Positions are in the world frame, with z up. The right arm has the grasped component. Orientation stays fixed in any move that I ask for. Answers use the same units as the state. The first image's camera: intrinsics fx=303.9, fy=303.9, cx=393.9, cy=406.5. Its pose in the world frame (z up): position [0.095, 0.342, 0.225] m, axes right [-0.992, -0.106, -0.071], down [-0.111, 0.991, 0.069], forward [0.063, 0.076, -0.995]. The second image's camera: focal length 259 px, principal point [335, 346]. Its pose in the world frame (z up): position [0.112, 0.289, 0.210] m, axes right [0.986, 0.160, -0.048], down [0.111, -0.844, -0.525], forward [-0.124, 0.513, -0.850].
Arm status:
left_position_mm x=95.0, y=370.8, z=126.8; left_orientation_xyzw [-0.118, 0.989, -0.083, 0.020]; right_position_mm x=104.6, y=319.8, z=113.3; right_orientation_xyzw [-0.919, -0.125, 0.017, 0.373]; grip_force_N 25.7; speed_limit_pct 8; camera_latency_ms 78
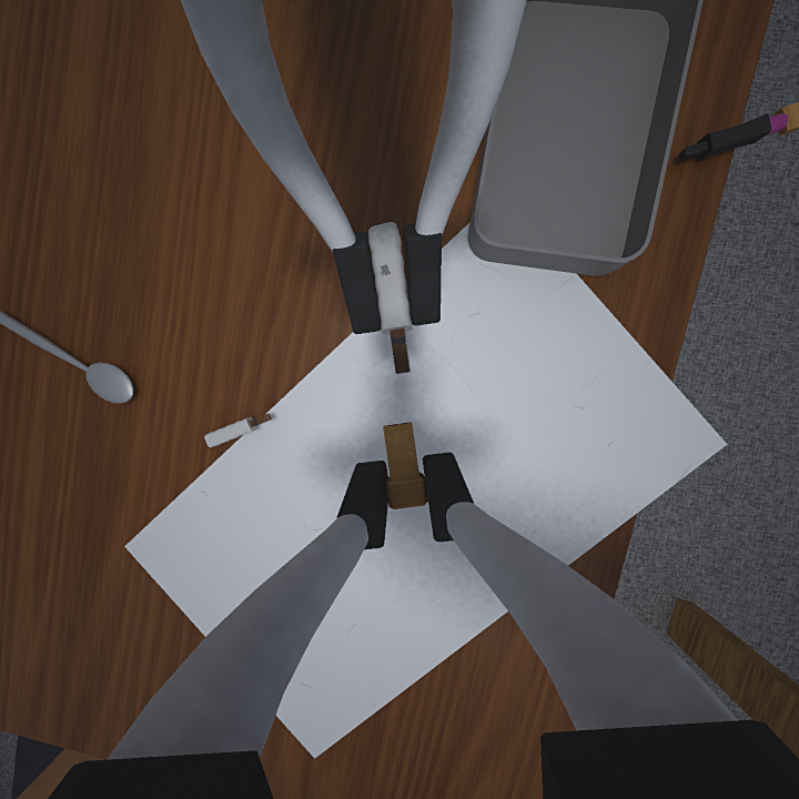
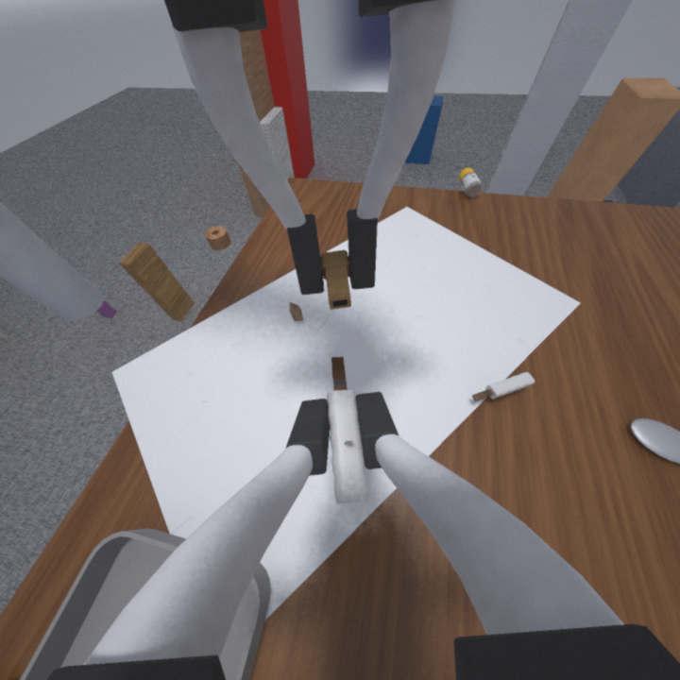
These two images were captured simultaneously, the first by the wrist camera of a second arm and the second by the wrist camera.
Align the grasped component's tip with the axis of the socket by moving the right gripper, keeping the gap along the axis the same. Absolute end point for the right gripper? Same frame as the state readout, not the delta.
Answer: x=108.0, y=319.8, z=127.4

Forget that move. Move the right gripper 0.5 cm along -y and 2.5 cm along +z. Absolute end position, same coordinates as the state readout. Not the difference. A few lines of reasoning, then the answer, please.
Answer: Now at x=104.6, y=319.8, z=113.3
Move by x=0.0, y=-5.0, z=25.0
x: 104.6 + 0.0 = 104.6
y: 319.8 - 5.0 = 314.8
z: 113.3 + 25.0 = 138.3
So: x=104.6, y=314.8, z=138.3
